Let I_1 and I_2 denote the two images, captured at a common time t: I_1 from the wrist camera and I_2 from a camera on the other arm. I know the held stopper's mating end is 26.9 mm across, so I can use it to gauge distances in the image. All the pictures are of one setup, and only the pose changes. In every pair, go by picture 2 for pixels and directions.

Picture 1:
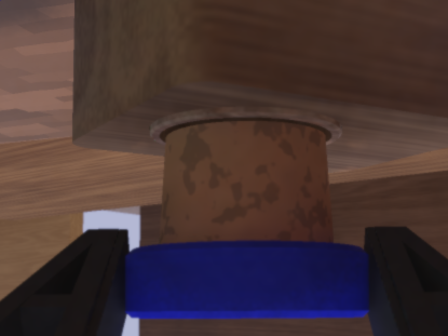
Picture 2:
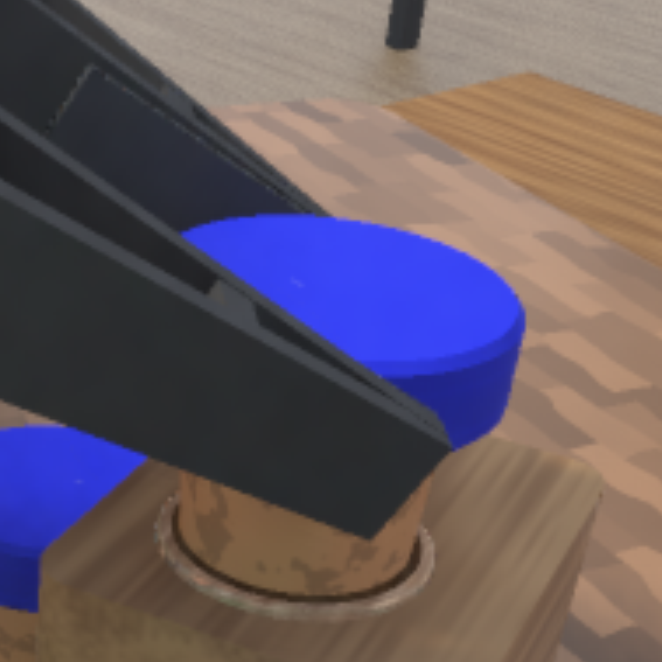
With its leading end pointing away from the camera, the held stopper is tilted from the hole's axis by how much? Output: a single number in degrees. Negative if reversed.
0

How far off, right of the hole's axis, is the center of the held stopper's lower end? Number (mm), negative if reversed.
-0.2

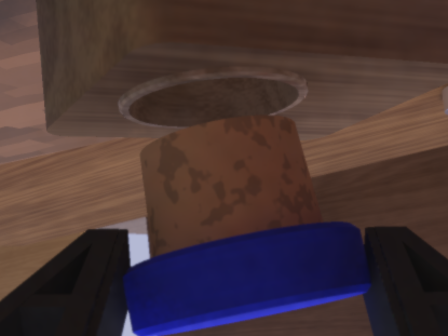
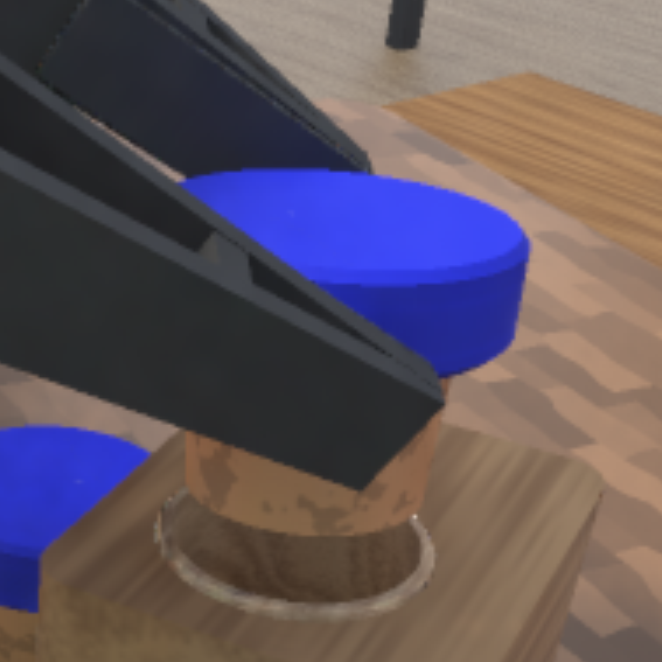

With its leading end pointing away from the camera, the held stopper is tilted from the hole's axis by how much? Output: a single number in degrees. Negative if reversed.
-5

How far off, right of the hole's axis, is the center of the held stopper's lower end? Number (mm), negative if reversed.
0.0
